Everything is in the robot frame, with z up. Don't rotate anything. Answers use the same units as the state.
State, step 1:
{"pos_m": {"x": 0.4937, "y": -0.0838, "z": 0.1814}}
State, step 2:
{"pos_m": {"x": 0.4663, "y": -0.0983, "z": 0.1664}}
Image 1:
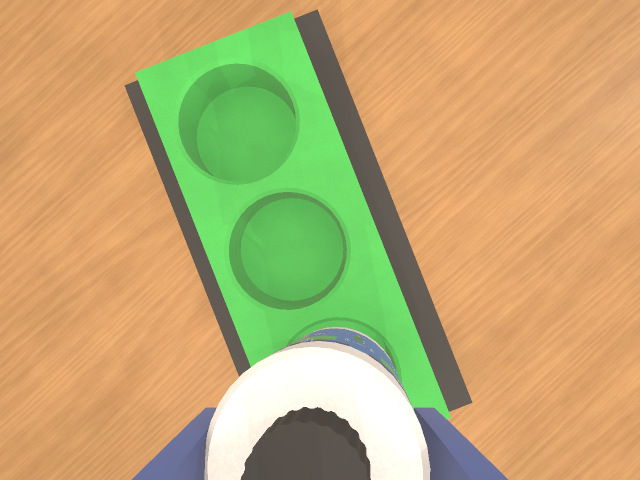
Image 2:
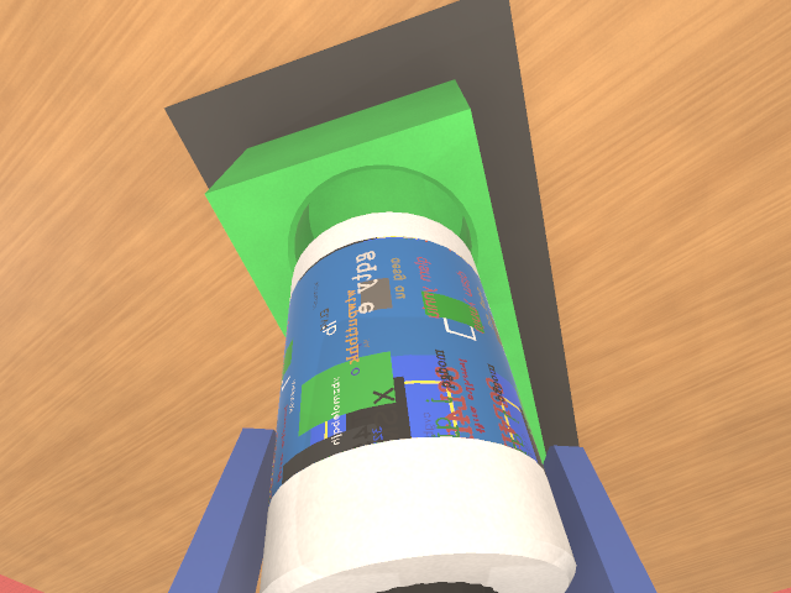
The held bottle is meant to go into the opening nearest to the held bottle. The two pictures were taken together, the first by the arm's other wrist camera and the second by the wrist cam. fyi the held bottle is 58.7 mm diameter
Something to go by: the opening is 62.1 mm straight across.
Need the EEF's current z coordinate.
0.1664

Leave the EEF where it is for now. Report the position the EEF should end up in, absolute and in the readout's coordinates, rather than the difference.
{"x": 0.4663, "y": -0.0983, "z": 0.1664}

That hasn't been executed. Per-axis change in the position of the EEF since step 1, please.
{"x": -0.0274, "y": -0.0145, "z": -0.0150}
